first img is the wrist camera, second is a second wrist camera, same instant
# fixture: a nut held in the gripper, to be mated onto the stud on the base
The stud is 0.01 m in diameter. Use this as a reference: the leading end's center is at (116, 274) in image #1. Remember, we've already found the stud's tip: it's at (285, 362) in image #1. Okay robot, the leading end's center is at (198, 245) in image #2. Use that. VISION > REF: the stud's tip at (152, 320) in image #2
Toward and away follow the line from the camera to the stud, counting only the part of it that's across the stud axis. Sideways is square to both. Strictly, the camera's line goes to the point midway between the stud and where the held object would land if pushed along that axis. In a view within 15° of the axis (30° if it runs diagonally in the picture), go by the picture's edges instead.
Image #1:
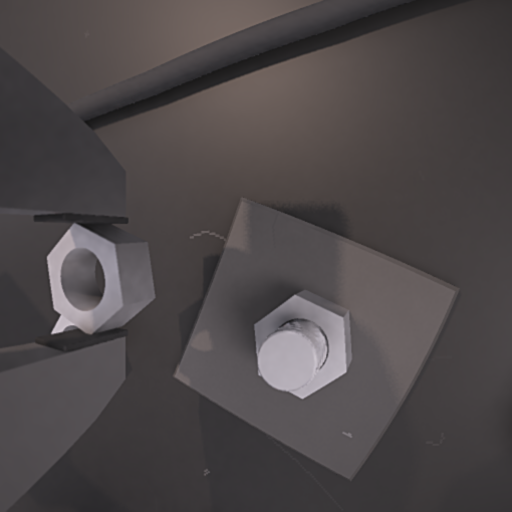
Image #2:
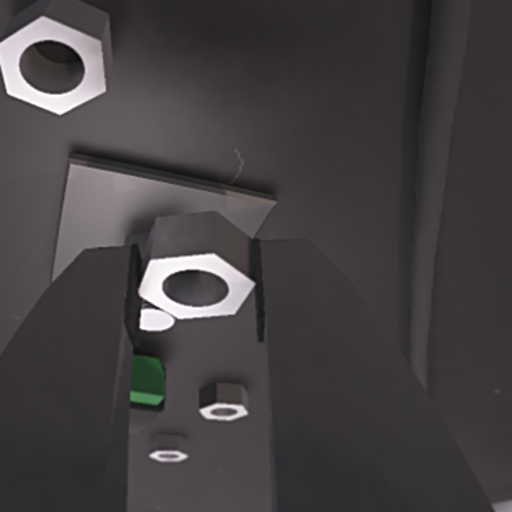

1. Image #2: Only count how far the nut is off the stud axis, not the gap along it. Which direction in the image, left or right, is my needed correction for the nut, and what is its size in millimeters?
Left, 8 mm

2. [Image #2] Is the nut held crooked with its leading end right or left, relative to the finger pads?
Right

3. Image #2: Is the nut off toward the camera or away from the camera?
toward the camera

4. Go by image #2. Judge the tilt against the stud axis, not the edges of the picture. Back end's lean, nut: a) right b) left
b

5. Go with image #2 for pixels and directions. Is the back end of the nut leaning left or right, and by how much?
Left, 3°

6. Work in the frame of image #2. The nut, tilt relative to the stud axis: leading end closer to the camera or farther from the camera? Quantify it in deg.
Farther, 2°

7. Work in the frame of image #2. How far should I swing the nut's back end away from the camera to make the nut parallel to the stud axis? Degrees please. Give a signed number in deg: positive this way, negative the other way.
2
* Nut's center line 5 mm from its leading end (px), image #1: (96, 277)
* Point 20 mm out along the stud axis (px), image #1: (235, 409)
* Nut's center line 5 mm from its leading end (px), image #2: (196, 270)
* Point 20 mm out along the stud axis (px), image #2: (147, 410)
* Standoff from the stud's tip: 3 mm
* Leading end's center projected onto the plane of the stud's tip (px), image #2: (198, 229)
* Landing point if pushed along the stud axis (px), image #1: (127, 273)

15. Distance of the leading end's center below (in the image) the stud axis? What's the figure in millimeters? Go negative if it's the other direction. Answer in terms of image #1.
-22

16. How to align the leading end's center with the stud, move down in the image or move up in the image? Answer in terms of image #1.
Down
